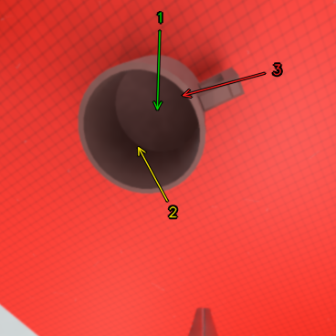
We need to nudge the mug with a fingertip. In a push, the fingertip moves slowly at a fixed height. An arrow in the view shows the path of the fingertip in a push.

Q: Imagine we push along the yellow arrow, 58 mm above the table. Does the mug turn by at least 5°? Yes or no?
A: Yes
